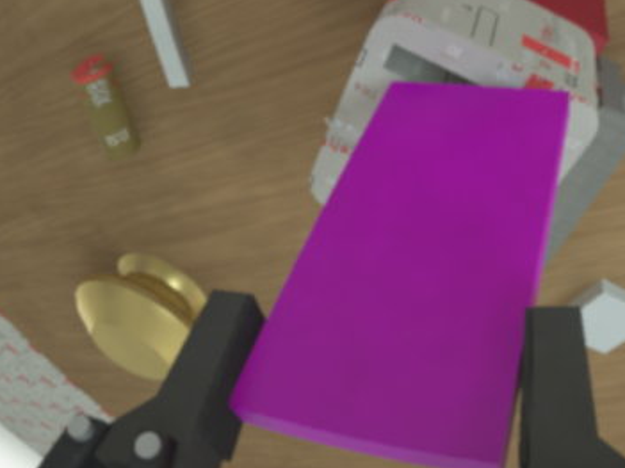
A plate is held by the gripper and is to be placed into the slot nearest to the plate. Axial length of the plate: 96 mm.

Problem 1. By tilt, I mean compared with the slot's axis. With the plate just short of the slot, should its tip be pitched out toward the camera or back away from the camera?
Back away from the camera

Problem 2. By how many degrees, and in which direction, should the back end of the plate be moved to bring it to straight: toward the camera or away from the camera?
4°, toward the camera

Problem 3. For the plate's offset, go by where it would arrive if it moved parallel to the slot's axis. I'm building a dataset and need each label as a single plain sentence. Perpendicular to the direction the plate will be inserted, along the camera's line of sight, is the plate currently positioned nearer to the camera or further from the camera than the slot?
It is positioned nearer to the camera.

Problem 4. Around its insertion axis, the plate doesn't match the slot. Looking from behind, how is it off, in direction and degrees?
Counter-clockwise by 30°

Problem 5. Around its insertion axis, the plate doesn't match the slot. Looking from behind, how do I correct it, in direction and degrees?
Clockwise by 30°

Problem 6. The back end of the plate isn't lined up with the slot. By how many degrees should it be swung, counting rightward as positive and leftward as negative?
+5°

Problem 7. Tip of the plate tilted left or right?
Right

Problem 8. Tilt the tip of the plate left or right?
Left

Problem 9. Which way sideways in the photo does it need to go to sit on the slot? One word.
left

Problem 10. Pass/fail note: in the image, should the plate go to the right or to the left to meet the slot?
To the left
